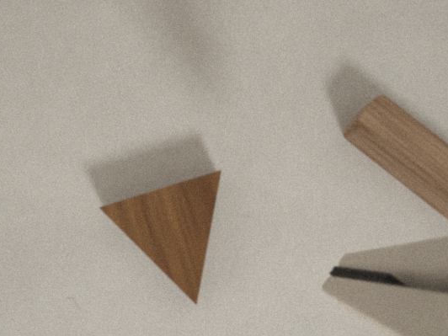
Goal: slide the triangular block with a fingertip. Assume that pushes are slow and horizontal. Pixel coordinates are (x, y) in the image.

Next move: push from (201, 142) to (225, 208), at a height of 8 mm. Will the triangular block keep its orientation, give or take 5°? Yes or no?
No

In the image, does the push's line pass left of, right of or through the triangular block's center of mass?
Right of it

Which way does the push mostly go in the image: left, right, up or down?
down
